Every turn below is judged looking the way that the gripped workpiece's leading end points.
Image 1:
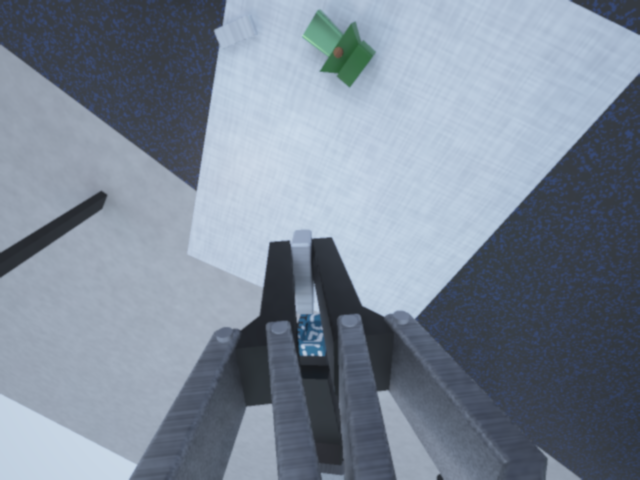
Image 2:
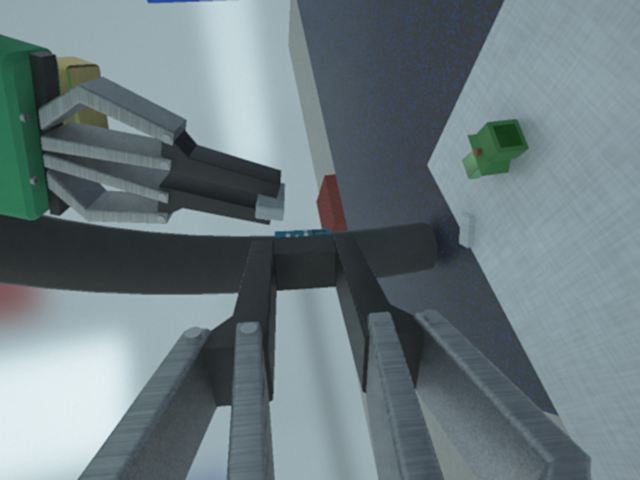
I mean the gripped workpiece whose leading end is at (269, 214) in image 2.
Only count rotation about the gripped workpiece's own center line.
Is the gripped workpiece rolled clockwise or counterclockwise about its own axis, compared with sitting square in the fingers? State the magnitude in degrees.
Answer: Clockwise, 8°
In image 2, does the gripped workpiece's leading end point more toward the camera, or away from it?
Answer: Toward
